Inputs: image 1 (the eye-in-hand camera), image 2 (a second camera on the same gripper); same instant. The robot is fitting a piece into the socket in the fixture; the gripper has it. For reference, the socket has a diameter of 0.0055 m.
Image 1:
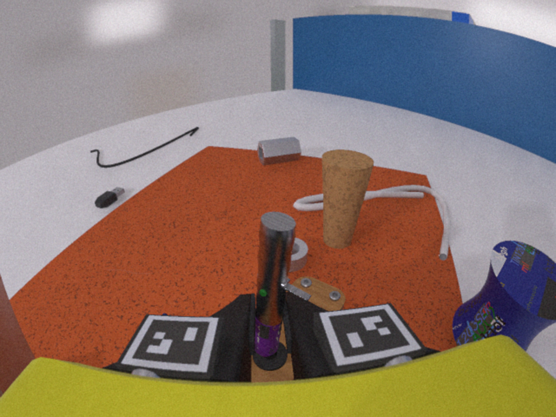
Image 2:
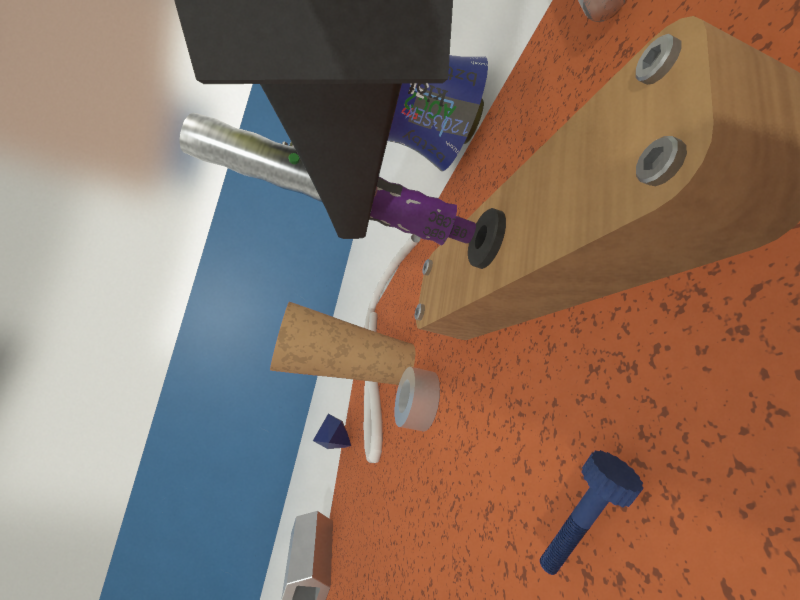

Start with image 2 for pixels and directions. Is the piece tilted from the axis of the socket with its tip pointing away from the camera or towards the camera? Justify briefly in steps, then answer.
If it were straight, the piece would be seen about 70° from end-on
It's seen about 75° from end-on
Its tail end leans 75 - 70 = 5° away from the camera, so its tip points towards the camera
Answer: Towards

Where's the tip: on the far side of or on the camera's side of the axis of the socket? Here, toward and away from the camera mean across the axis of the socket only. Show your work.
Image 2: tip at (471, 233), socket at (480, 237)
Image 1: tip at (264, 351), socket at (269, 353)
Let g be the gap along the axis, d the offset away from image 2's camera, and s the offset downward in image 2
s ≈ -0.1 mm
In image 2 it looks 2.2 mm out along the axis: 0.93 g + 0.37 d = 2.2
In image 1 it looks -1.8 mm across the axis (right is positive): 0.94 d - 0.35 s = -1.8
Solving: g = 3.1 mm, d = -2.0 mm
Answer: Camera's side

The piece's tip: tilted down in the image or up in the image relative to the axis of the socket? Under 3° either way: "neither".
neither
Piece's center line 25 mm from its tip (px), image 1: (268, 313)
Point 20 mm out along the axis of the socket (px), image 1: (268, 326)
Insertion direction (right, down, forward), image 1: [0.01, 0.85, 0.53]
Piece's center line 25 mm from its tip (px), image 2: (360, 193)
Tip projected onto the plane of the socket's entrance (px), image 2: (484, 237)
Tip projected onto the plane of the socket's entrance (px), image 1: (265, 355)
